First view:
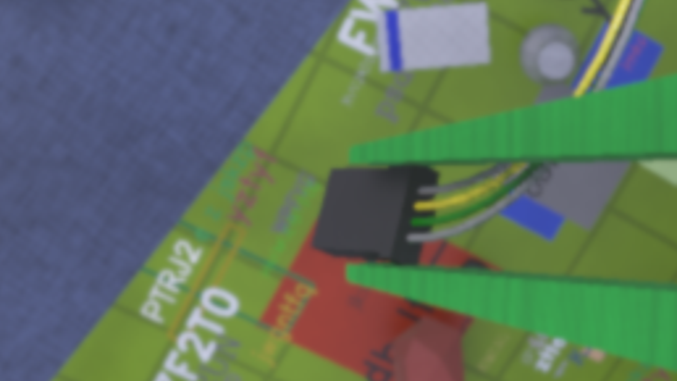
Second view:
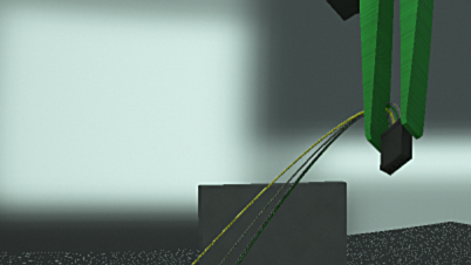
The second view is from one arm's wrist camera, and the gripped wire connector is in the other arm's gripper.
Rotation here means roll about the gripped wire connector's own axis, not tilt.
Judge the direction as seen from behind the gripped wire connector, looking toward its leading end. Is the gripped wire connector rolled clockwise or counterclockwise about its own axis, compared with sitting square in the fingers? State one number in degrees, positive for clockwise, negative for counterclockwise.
17
